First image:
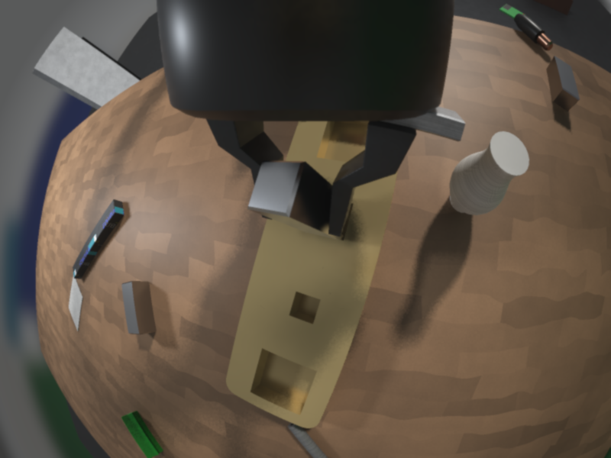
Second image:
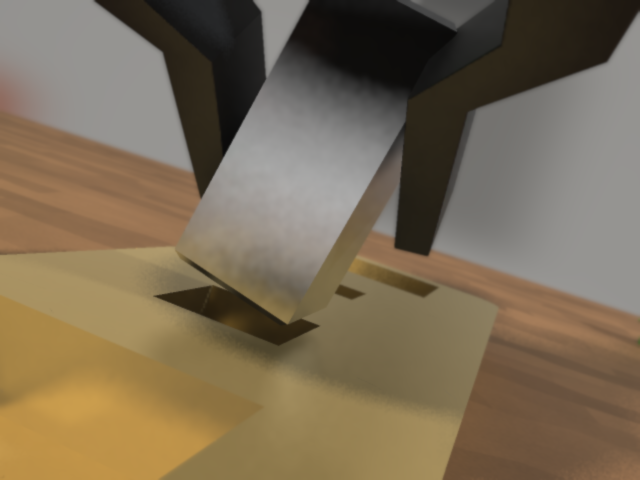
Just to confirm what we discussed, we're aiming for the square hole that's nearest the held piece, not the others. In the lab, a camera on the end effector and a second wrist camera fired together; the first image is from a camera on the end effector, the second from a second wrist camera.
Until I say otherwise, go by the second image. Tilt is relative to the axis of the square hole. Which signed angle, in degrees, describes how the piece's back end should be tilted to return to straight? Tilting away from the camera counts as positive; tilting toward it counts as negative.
+4°
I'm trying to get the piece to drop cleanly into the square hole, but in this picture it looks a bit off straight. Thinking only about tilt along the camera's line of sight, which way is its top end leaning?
Toward the camera
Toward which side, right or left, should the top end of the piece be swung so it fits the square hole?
left
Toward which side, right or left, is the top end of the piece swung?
right
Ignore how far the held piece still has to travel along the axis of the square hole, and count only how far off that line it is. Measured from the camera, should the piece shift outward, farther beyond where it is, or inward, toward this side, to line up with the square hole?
Inward
